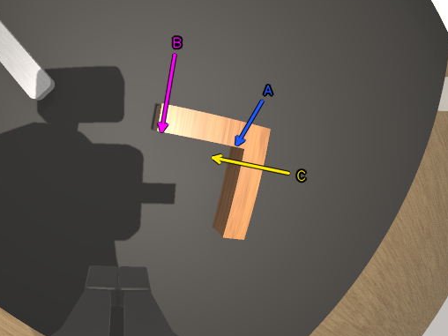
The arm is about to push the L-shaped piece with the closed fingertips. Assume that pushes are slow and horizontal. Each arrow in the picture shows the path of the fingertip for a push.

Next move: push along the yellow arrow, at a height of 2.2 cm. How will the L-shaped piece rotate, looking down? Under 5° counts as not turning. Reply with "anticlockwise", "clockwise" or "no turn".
no turn
